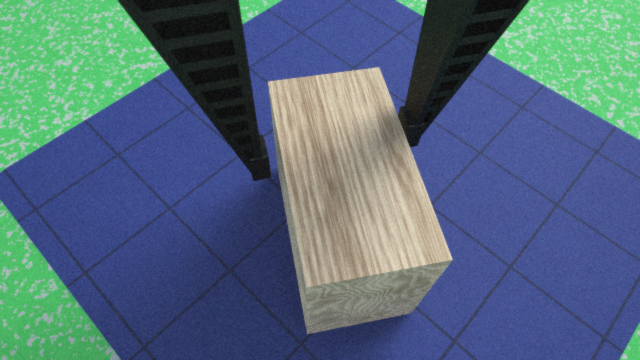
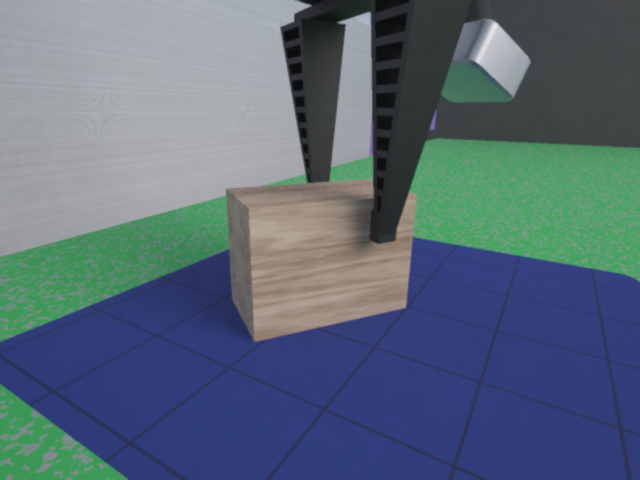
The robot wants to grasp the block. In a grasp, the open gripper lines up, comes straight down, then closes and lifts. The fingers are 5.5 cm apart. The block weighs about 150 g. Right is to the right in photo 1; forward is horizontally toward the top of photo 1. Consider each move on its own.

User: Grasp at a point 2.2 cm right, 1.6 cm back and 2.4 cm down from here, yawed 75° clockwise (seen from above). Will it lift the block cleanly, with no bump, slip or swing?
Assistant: No.

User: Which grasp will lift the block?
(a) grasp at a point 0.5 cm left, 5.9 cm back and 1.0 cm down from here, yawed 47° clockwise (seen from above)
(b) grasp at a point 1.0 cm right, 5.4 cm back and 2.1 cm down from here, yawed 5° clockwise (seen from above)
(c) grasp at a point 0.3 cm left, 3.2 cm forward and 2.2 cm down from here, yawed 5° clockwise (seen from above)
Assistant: (b)

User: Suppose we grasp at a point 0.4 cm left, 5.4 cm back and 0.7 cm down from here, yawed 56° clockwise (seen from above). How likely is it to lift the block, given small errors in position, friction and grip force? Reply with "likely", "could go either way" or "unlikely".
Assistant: unlikely

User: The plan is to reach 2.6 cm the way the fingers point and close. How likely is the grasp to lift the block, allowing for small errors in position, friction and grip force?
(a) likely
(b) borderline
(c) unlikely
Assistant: a
